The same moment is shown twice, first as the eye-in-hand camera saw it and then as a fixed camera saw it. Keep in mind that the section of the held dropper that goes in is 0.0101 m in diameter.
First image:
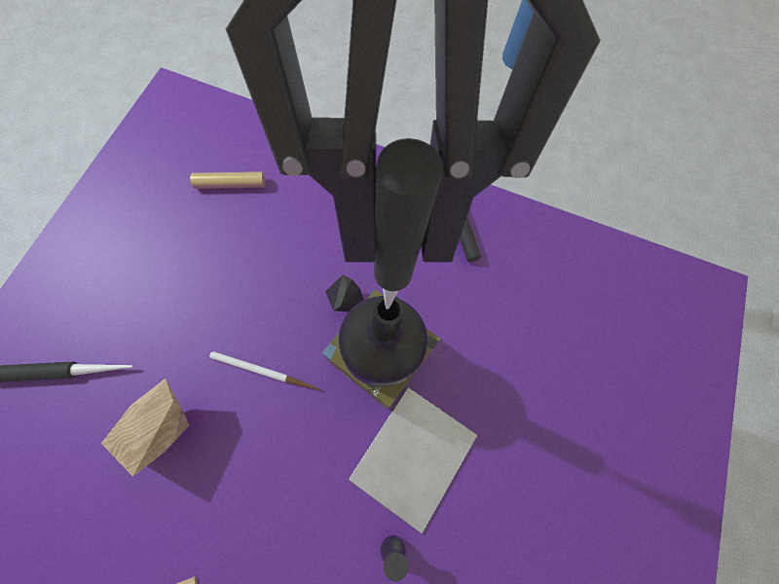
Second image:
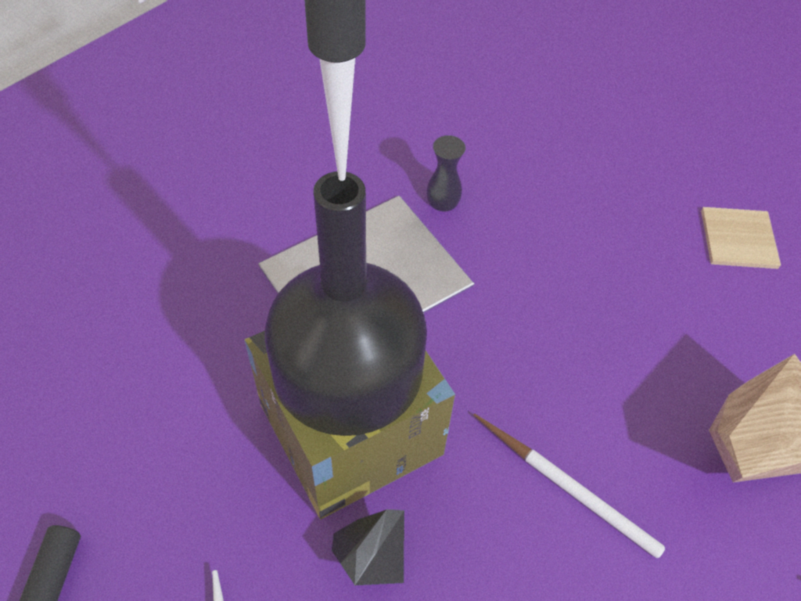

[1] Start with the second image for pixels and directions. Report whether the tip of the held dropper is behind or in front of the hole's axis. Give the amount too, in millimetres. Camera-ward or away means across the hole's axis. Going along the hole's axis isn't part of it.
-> In front, 0.2 mm
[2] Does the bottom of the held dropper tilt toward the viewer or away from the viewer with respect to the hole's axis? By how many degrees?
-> 0°
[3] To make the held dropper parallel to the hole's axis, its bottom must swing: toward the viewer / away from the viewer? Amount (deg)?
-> 0°
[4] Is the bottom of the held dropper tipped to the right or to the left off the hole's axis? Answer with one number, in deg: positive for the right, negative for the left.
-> 0
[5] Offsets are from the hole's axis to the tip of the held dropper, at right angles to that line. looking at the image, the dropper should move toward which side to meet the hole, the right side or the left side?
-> the left side
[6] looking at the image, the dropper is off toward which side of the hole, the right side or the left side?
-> the right side
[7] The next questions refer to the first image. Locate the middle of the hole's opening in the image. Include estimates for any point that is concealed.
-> [388, 309]
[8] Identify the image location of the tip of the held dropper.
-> [387, 307]
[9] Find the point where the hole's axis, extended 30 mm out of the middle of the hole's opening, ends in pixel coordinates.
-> [392, 293]
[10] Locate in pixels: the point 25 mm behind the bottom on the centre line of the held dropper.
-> [389, 293]
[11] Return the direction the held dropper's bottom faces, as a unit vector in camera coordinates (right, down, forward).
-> [-0.05, 0.30, 0.95]
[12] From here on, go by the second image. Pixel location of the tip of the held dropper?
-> [341, 178]
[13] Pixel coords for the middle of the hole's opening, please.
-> [339, 189]
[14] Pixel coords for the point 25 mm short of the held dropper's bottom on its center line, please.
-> [339, 119]
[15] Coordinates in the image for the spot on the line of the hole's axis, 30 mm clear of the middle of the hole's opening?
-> [336, 121]
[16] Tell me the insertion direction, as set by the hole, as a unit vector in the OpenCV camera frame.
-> [-0.03, 0.56, 0.83]
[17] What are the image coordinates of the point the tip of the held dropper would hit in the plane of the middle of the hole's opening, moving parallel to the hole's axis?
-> [342, 190]
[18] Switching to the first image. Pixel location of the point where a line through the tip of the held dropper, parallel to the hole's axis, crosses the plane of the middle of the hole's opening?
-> [387, 309]
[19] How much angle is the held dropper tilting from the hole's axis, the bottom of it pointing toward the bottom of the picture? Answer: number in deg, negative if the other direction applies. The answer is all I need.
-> 0
